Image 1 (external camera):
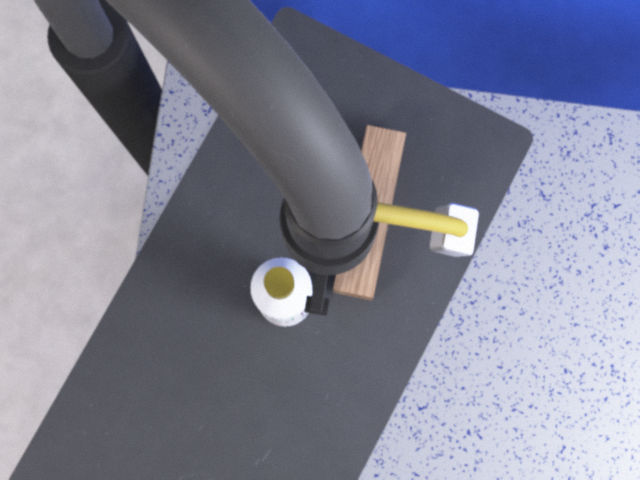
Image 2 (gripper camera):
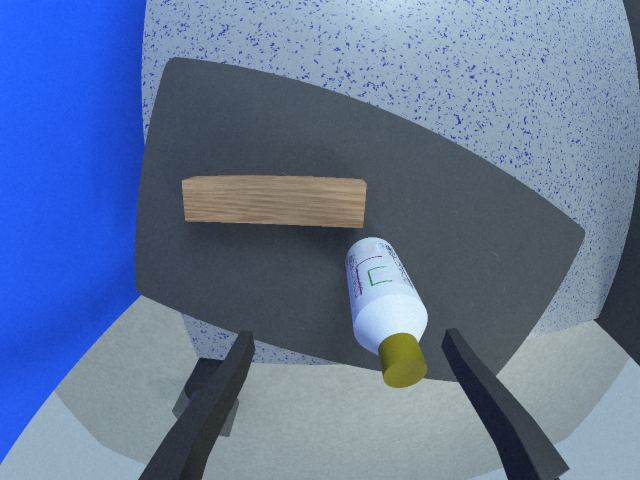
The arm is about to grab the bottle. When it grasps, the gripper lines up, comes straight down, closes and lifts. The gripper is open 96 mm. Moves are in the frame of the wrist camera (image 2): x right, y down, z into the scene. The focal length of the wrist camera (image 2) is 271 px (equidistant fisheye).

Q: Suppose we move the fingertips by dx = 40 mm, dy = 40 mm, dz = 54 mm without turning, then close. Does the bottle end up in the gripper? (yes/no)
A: no
